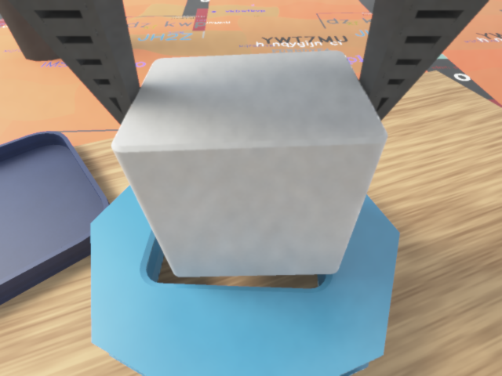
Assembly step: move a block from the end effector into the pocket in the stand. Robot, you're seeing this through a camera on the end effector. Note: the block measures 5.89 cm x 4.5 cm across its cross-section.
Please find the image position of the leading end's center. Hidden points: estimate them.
[254, 224]
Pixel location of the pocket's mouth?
[238, 223]
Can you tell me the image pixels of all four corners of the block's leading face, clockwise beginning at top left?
[191, 187], [317, 183], [337, 272], [174, 276]
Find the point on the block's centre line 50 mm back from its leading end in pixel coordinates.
[249, 117]
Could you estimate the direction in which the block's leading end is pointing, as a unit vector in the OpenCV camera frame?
[0.04, 0.68, 0.73]
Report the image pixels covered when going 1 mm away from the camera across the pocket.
2.0
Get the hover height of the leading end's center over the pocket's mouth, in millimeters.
1.5 mm
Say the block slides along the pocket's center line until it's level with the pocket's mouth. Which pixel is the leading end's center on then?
[254, 226]
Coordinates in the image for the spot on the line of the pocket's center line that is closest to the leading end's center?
[238, 221]
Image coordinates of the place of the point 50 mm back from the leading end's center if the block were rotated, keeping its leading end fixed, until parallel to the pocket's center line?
[256, 118]
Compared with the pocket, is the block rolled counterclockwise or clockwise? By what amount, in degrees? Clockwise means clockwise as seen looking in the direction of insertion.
Counterclockwise, 2 degrees
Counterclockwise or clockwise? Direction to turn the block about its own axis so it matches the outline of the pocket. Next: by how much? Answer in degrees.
Clockwise, 2 degrees
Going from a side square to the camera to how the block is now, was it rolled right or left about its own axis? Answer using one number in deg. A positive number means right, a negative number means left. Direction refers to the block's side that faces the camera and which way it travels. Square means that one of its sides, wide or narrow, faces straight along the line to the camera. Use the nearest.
-2
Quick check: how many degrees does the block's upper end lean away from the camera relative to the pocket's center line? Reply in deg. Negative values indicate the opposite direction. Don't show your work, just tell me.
0
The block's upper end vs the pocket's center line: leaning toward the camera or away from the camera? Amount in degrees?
0 degrees
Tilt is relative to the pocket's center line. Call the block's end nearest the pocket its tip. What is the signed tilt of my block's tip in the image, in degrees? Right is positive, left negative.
2°
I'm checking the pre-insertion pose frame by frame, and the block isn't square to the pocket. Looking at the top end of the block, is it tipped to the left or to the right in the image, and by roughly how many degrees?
To the left, about 2°
